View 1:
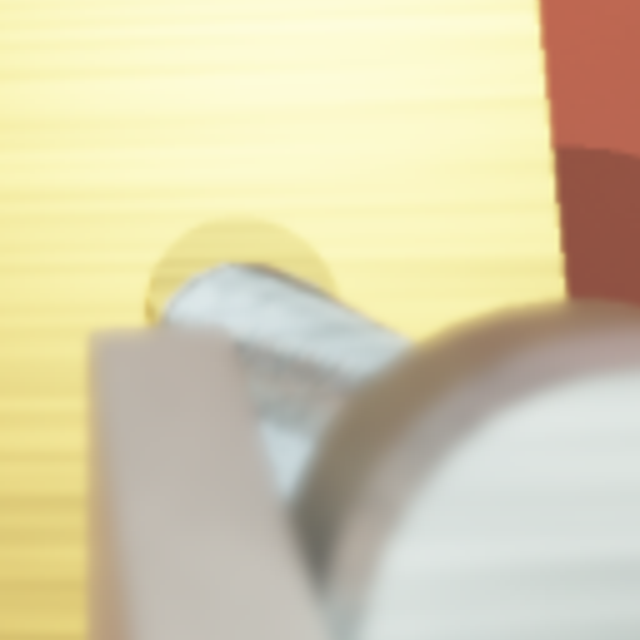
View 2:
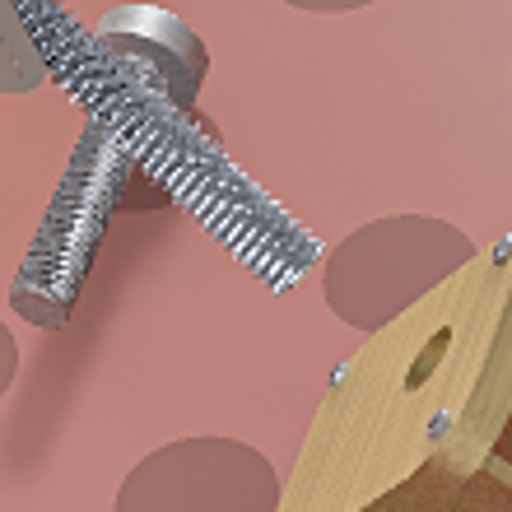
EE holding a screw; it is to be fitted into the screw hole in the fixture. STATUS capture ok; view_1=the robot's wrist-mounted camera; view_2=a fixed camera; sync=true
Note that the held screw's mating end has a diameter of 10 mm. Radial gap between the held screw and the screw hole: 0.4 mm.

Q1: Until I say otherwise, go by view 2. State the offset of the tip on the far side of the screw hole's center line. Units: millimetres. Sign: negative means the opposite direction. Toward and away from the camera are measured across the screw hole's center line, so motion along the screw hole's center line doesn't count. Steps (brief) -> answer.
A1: Tip at [301, 272], screw hole at [427, 360]
Gap along the axis ≈ 20.4 mm
Pushed straight in, it lands at [428, 356]
Its miss has a component of 1.0 px further from the camera
Scale that way ≈ 2.13 px/mm
Offset = 1.0 / 2.13 = 0.5 mm
So: 0.5
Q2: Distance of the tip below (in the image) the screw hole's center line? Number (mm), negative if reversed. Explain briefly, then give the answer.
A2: Tip at [301, 272], screw hole at [427, 360]
Gap along the axis ≈ 20.4 mm
Pushed straight in, it lands at [428, 356]
Its miss has a component of 3.3 px toward the top of the picture
Scale that way ≈ 7.48 px/mm
Offset = 3.3 / 7.48 = 0.4 mm
So: -0.4
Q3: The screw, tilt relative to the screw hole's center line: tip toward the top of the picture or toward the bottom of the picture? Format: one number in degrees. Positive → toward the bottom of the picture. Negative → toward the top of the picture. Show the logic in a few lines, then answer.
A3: Tip at [301, 272]
30 mm back along its center line: [127, 108]
If it were straight, that would be at [104, 142]
The difference has a component of 41.0 px toward the top of the picture
At about 7.88 px/mm, that's 41.0 / 7.88 = 5.2 mm
Its rear end leans asin(5.2 / 30) = 10° that way, so its tip points toward the bottom of the picture
So: 10
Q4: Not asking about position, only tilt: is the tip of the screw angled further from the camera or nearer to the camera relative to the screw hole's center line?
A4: Nearer
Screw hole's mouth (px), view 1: [244, 315]
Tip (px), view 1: [249, 365]
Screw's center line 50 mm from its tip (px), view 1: [574, 618]
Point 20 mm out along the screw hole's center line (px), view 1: [236, 366]
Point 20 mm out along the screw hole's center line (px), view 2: [303, 277]
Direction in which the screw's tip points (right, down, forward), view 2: [0.69, 0.65, 0.34]
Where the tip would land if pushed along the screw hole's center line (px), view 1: [255, 313]
